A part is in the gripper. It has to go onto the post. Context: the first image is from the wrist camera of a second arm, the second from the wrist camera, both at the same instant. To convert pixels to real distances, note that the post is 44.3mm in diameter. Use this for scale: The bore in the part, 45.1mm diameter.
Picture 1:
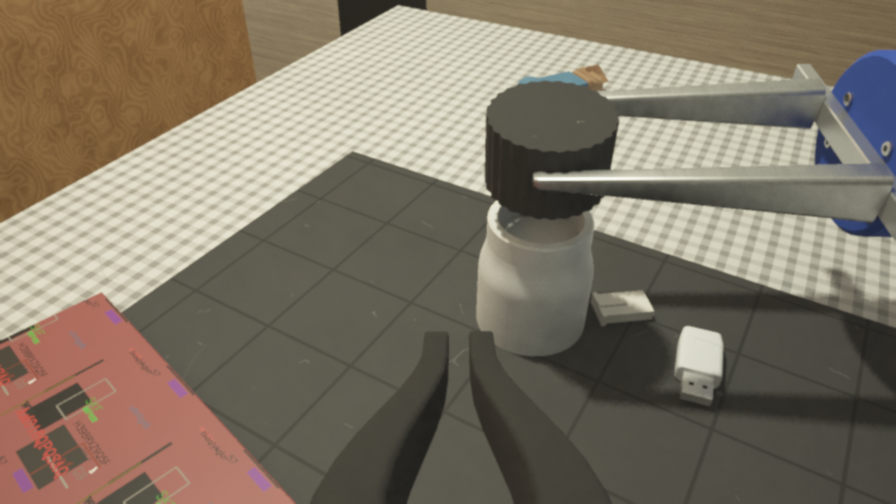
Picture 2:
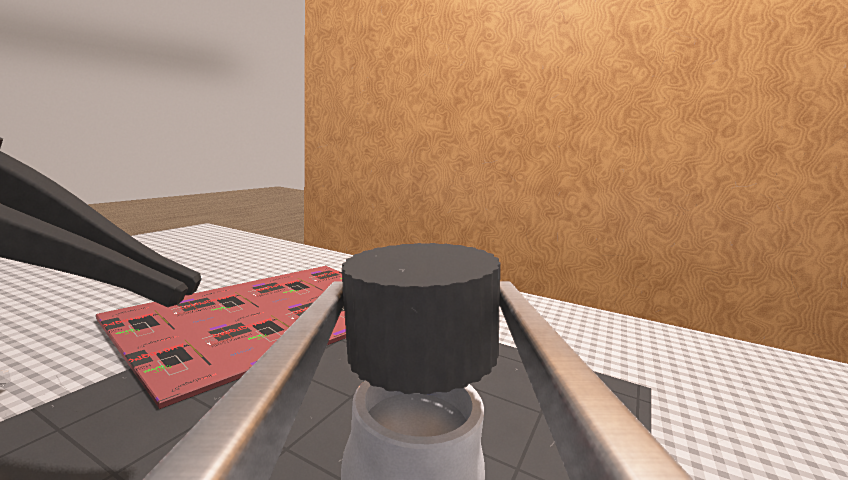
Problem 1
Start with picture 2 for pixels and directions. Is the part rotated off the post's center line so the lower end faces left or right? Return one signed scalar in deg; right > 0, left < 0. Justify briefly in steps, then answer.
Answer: Lower end at (423, 350)
30 mm back along its center line: (420, 262)
If it were straight, that would be at (430, 263)
The difference has a component of 9.2 px left
At about 3.21 px/mm, that's 9.2 / 3.21 = 2.9 mm
Its tail end leans asin(2.9 / 30) = 6° that way, so its lower end points right
Answer: +6
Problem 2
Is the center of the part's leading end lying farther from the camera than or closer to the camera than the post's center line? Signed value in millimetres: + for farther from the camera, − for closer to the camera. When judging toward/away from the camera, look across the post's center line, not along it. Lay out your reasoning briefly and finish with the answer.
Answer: Picture 2: lower end at (423, 350), post at (418, 398)
Picture 1: lower end at (545, 180), post at (540, 217)
Let g be the gap along the axis, d the offset away from picture 2's camera, and s the offset to the right in picture 2
s ≈ 0.2 mm
In picture 2 it looks 14.7 mm out along the axis: 0.82 g + 0.57 d = 14.7
In picture 1 it looks 0.1 mm across the axis (right is positive): -1.0 d - 0.09 s = 0.1
Solving: g = 18.0 mm, d = -0.1 mm
Answer: -0.1
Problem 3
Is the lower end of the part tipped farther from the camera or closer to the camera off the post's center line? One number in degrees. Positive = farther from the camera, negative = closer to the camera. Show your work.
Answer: If it were straight, the part would be seen about 61° from end-on
It's seen about 62° from end-on
Its tail end leans 62 - 61 = 1° farther from the camera, so its lower end points closer to the camera
Answer: -1
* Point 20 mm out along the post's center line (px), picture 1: (545, 176)
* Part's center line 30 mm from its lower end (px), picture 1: (551, 115)
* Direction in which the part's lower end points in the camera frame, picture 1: [0.02, 0.72, 0.69]
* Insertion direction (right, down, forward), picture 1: [0.00, 0.79, 0.62]
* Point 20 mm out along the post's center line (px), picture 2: (423, 345)
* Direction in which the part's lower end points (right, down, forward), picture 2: [0.02, 0.98, 0.22]
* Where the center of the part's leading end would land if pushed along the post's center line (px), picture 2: (419, 399)
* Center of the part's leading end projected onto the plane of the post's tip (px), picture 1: (541, 217)
